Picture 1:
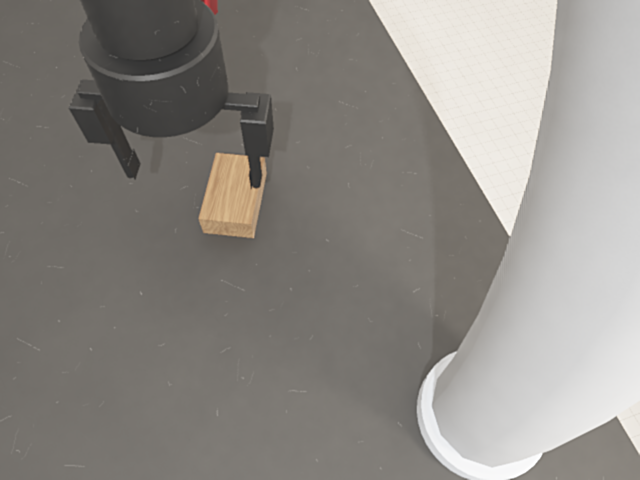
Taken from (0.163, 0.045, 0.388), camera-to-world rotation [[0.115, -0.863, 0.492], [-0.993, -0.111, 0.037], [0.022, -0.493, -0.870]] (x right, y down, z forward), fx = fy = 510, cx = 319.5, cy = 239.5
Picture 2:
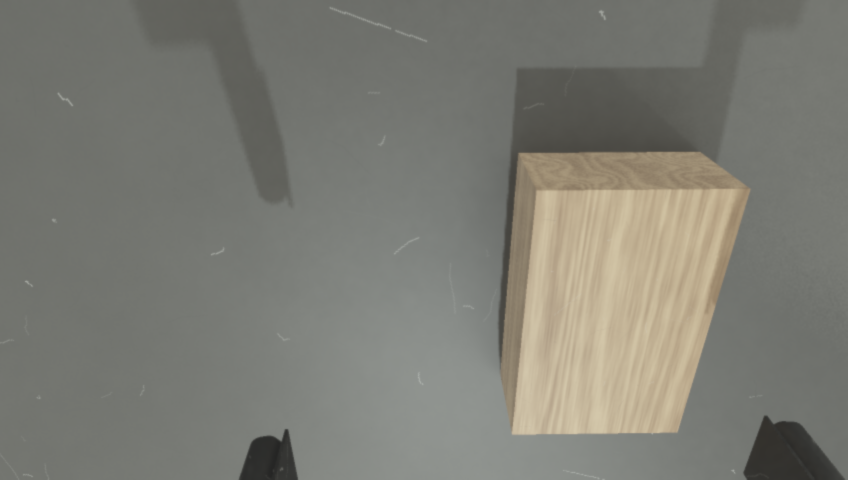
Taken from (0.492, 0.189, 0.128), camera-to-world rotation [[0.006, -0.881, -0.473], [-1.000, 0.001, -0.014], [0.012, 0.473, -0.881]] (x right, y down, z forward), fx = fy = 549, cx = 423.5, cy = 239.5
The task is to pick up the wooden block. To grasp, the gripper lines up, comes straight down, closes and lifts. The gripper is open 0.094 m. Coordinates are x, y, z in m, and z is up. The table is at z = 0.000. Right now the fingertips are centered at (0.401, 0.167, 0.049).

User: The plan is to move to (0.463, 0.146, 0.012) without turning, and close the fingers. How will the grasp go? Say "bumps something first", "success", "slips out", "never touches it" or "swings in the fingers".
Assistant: never touches it
